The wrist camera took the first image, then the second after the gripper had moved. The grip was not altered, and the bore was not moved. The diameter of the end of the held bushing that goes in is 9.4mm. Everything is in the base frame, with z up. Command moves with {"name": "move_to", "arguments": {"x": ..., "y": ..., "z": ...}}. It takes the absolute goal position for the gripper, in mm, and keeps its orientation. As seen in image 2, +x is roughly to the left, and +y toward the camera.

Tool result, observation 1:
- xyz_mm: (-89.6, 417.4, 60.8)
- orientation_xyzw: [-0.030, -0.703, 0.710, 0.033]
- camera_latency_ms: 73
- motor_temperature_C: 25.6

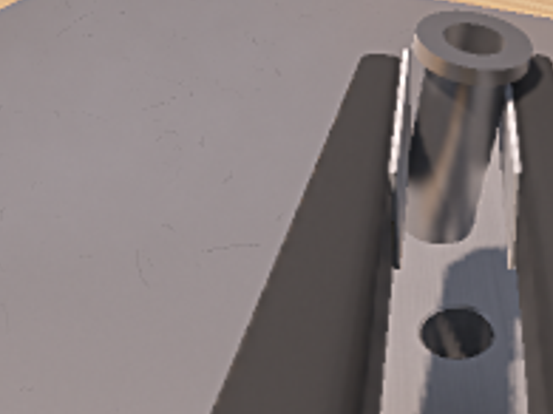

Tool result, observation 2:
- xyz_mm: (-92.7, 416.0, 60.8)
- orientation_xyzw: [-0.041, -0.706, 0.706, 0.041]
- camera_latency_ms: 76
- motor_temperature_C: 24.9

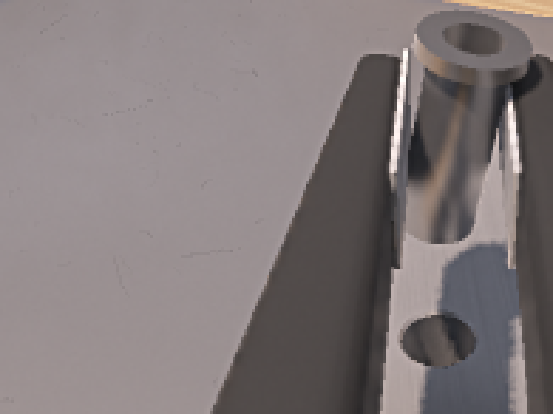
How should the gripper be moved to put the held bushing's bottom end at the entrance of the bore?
{"name": "move_to", "arguments": {"x": -92.8, "y": 416.0, "z": 37.7}}
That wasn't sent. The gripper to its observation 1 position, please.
{"name": "move_to", "arguments": {"x": -89.6, "y": 417.4, "z": 60.8}}
